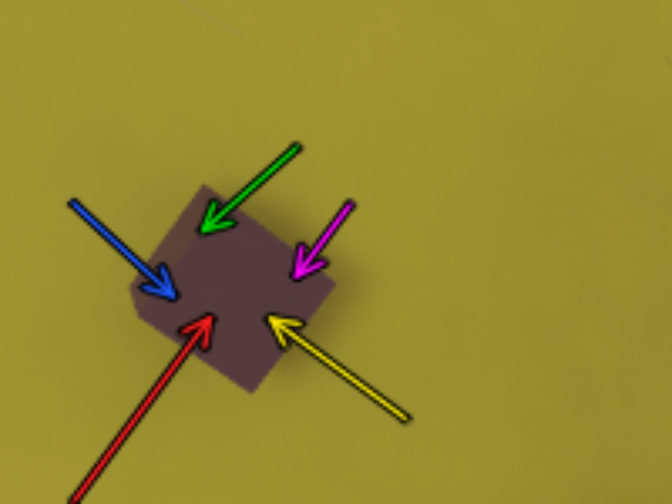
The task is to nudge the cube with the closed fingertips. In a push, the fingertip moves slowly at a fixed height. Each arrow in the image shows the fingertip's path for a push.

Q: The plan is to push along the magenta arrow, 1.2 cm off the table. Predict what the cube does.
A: It slides, and turns clockwise by about 20° (seen from above).

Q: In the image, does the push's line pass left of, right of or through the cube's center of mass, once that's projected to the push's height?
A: Right of it

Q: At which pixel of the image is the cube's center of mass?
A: (227, 284)

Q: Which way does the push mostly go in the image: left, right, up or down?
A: down

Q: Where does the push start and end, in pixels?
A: From (350, 204) to (296, 275)
